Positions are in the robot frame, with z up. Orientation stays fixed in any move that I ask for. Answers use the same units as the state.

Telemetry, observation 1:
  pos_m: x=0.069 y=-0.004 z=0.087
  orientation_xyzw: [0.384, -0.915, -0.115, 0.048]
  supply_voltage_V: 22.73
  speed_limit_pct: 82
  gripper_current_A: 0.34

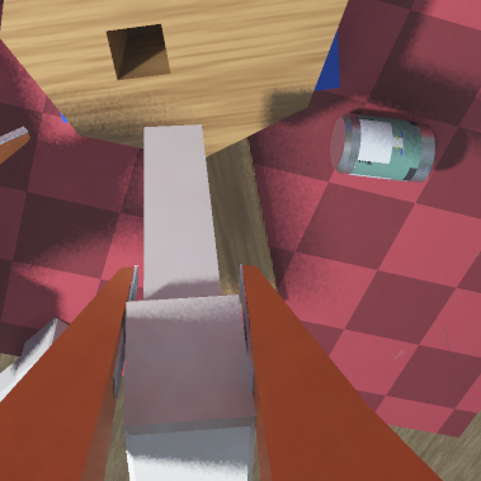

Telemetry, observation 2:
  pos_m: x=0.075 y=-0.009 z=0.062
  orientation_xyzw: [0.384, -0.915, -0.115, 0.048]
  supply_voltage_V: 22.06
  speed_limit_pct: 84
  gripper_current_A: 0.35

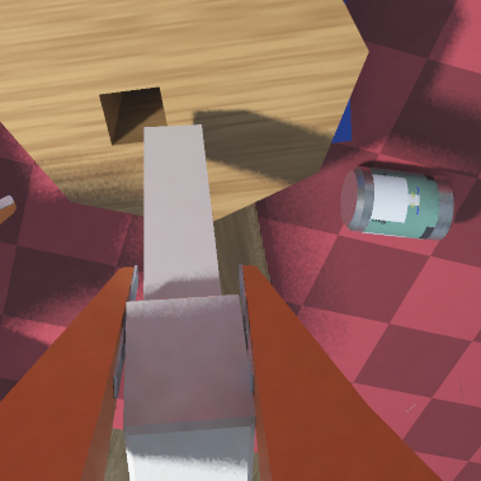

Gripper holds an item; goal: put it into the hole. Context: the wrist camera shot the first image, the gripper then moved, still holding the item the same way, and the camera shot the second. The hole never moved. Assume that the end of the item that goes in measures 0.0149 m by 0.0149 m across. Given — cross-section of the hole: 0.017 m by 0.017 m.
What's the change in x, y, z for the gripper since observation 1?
x=0.006 y=-0.005 z=-0.025
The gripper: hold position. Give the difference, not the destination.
x=0.000 y=0.000 z=0.000
